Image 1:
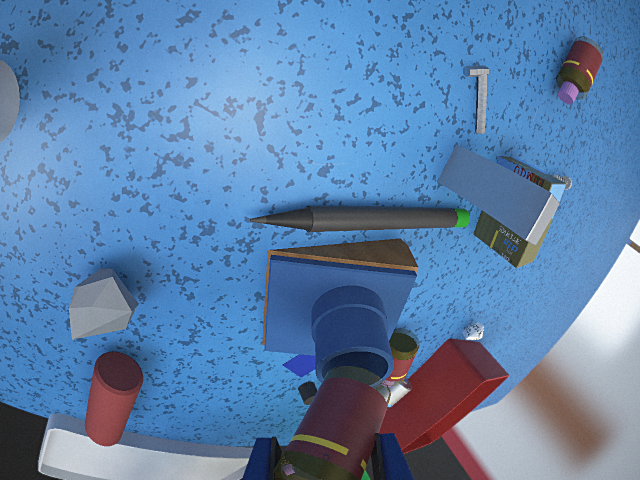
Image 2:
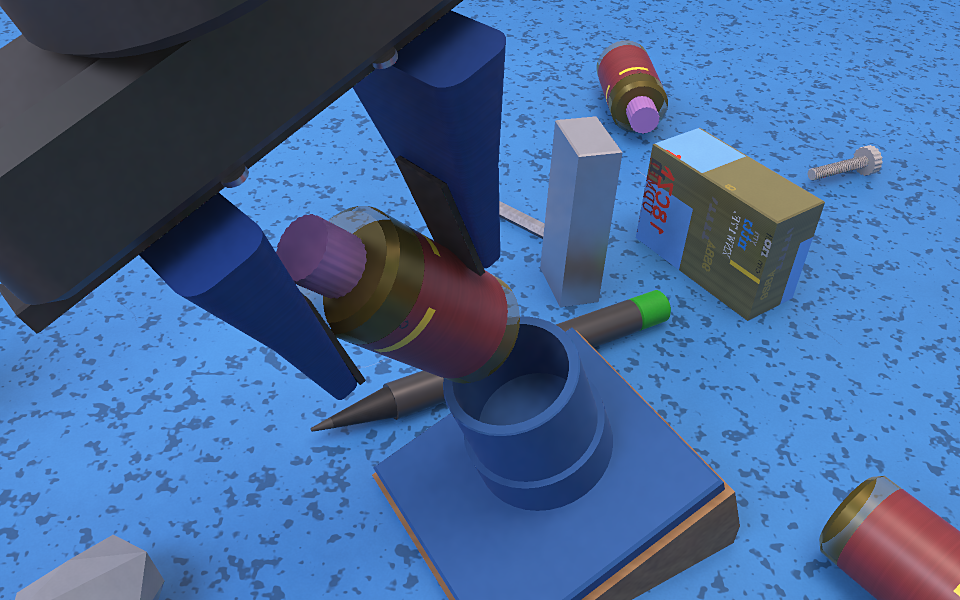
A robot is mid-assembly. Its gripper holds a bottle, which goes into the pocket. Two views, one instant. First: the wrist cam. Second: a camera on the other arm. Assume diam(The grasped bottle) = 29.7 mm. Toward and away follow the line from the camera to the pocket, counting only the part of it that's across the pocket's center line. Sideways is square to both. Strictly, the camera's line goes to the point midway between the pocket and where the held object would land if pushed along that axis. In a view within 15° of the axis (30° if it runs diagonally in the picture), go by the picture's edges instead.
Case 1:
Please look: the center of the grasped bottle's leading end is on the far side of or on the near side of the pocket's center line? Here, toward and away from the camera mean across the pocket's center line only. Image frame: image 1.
near side

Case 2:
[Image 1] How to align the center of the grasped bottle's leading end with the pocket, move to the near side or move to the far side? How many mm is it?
far side, 8 mm

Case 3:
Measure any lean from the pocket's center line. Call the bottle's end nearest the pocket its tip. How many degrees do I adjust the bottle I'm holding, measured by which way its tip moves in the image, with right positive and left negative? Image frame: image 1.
-24°

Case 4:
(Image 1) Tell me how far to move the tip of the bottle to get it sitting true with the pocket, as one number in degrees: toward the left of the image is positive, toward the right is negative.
24°

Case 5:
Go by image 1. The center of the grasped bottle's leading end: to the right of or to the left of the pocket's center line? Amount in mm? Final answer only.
right, 1 mm

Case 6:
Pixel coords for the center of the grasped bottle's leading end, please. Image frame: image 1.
(358, 384)

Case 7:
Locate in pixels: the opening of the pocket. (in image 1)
(355, 371)

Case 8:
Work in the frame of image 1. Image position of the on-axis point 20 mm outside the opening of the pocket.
(359, 407)

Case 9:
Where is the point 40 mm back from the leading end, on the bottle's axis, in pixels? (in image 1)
(323, 464)

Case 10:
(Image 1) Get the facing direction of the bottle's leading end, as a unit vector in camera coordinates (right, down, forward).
[0.39, -0.47, 0.79]

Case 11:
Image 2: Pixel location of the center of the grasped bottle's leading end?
(475, 329)

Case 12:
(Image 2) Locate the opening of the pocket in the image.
(509, 372)

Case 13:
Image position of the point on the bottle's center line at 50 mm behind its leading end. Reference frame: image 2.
(349, 270)

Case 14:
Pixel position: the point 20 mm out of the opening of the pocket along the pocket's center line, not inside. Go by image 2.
(489, 329)

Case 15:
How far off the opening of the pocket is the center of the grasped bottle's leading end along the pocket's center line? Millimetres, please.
13 mm

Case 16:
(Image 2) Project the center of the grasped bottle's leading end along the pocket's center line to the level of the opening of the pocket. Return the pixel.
(488, 357)

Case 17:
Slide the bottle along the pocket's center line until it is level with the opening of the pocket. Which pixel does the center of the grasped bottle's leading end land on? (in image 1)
(356, 361)
